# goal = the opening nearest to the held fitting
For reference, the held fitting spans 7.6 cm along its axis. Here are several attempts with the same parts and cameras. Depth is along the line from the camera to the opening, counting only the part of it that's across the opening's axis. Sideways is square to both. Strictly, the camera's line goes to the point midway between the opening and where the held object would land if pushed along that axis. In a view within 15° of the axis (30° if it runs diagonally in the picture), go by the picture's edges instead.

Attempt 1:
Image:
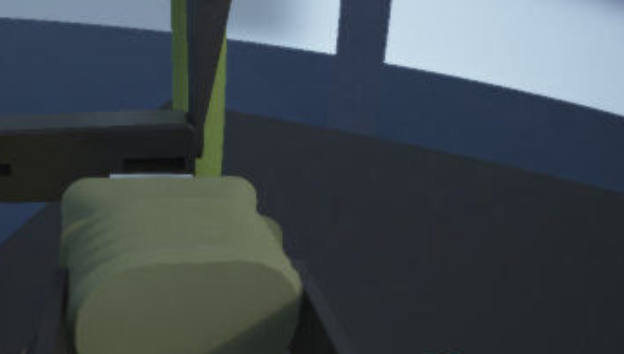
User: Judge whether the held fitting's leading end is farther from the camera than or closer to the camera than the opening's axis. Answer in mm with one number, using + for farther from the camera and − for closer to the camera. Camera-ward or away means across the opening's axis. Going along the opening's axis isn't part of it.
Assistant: -4.2

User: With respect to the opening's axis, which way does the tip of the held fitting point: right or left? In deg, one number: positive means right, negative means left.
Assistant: -2

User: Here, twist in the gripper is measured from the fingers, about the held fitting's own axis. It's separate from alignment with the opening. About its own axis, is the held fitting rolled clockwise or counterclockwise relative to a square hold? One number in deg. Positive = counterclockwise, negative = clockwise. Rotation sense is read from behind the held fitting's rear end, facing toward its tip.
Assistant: -3

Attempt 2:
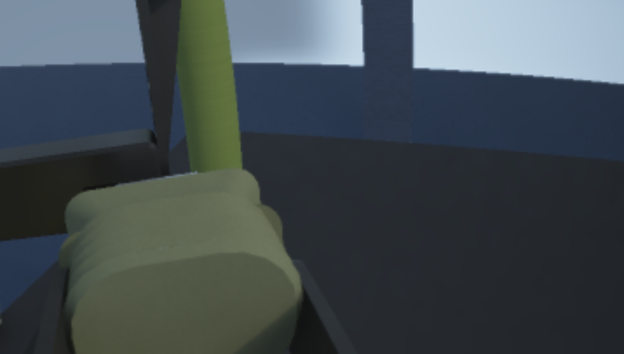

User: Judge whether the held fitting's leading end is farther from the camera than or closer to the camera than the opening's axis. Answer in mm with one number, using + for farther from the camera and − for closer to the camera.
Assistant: -3.2

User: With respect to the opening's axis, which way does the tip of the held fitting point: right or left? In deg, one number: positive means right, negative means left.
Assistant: -2

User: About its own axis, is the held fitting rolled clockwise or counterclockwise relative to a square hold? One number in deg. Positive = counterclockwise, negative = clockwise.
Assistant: 8

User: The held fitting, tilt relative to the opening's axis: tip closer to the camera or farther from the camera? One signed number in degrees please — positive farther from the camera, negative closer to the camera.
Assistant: -2

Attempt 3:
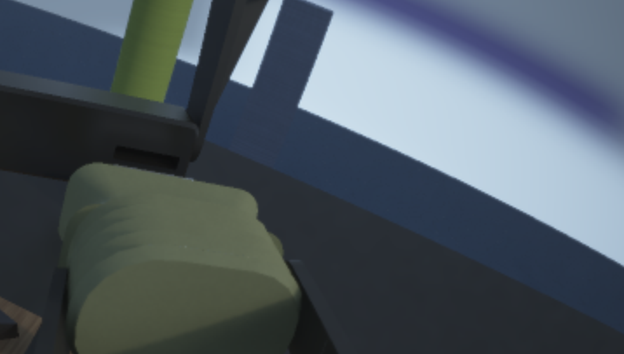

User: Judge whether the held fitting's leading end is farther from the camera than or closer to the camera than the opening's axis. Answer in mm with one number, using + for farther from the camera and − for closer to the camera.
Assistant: 2.3

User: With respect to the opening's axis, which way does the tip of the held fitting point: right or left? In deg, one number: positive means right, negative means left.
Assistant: 2

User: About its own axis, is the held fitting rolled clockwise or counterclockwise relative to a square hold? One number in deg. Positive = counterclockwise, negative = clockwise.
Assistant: -15

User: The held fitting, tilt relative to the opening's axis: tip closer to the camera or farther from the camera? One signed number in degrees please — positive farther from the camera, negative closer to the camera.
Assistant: 2

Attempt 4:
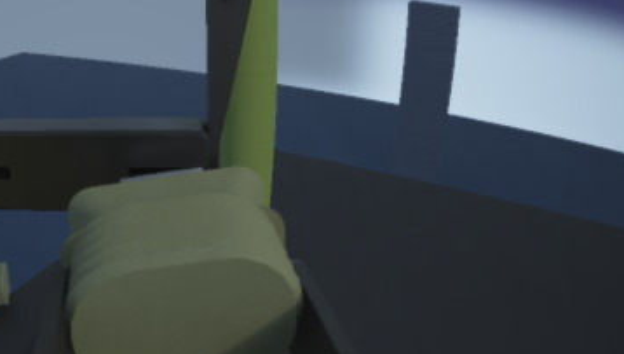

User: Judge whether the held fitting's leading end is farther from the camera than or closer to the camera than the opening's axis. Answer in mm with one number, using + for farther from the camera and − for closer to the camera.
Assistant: -0.2

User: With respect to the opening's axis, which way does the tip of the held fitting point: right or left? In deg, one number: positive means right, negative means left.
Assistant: -6

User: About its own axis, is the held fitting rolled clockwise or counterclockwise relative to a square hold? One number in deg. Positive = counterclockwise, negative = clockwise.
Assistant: 7

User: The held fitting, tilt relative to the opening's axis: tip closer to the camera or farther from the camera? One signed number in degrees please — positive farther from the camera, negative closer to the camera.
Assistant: -5

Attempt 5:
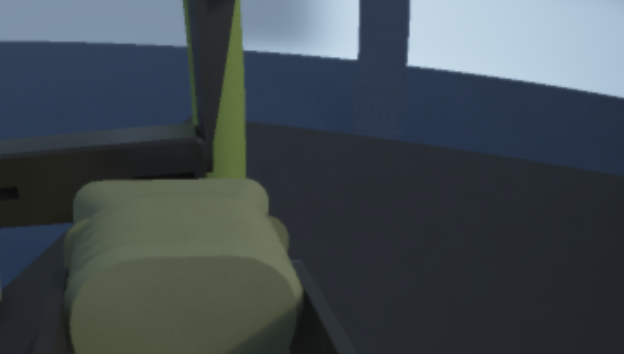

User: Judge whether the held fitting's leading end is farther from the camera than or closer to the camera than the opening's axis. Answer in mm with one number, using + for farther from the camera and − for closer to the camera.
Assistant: -4.1

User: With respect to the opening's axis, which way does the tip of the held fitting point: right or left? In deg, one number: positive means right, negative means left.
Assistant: 1

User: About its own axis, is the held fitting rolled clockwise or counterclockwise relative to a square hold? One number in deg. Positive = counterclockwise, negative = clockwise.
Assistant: 0

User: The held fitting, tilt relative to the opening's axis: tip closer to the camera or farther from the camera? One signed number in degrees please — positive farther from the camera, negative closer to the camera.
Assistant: 1
